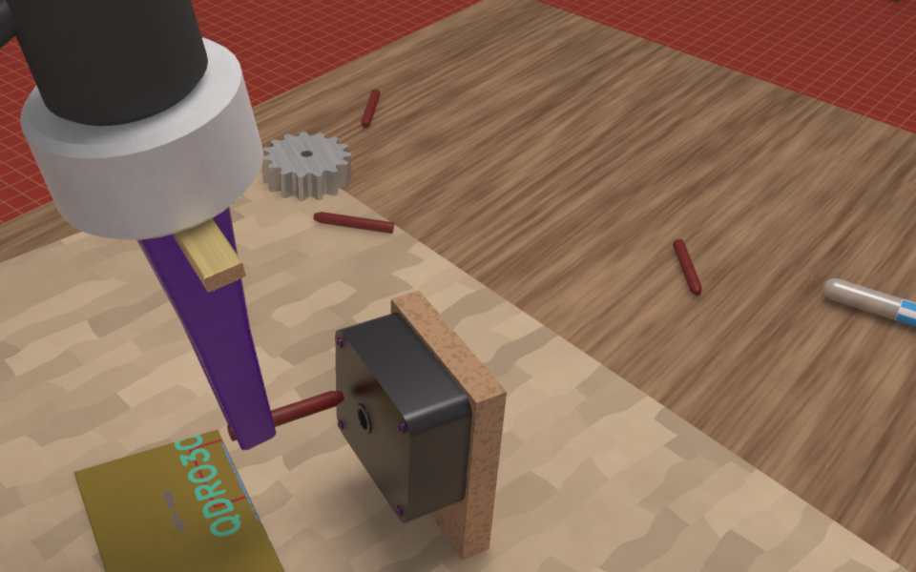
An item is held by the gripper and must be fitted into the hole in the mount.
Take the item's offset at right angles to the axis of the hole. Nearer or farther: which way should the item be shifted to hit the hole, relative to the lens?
Nearer
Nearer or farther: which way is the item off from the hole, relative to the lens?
Farther
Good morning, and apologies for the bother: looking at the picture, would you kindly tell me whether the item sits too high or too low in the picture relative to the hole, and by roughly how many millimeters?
Too high, by 11.3 mm
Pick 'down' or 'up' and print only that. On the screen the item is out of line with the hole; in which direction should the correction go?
down
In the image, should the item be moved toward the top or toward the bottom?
Bottom
